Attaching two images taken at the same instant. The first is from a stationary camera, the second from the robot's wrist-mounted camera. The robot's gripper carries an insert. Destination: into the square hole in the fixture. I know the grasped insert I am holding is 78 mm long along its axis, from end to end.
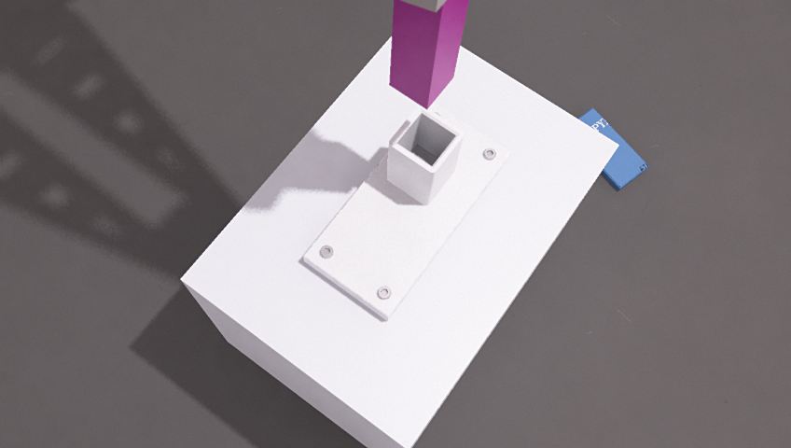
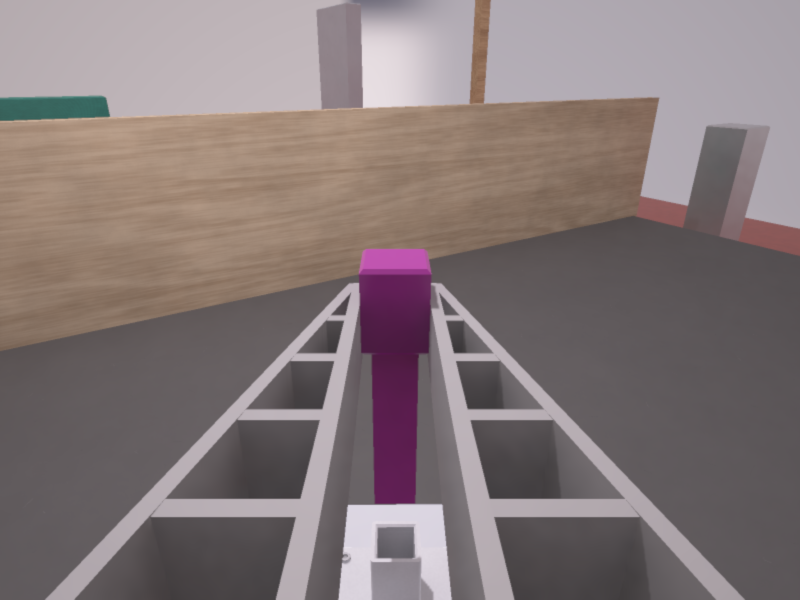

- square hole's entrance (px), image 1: [426, 138]
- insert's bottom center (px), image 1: [421, 81]
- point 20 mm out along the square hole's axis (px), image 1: [431, 105]
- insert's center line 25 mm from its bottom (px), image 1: [428, 27]
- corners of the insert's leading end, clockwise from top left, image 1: [416, 53], [453, 77], [427, 110], [389, 85]
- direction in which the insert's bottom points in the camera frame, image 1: [-0.04, 0.36, 0.93]
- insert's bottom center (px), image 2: [395, 488]
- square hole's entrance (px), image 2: [395, 540]
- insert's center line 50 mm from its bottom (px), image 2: [395, 352]
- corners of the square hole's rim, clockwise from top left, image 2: [377, 525], [413, 525], [415, 556], [376, 556]
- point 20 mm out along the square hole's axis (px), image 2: [395, 497]
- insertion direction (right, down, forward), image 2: [0.00, 0.91, 0.41]
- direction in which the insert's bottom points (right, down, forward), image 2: [0.00, 0.91, 0.41]
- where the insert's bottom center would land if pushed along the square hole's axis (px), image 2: [395, 551]
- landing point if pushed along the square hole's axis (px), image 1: [415, 129]
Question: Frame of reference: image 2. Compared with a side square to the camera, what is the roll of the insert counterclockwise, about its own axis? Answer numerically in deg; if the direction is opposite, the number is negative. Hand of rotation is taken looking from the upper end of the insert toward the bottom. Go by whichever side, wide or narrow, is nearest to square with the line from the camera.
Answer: 0
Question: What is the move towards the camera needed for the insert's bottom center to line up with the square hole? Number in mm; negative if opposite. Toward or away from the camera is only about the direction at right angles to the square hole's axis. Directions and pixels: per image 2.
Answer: -4.5
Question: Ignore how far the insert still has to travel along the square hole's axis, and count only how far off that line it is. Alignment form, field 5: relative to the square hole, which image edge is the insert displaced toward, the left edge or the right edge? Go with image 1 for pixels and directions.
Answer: Left edge
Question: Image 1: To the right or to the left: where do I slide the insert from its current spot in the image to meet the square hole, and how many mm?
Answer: To the right, 3.8 mm
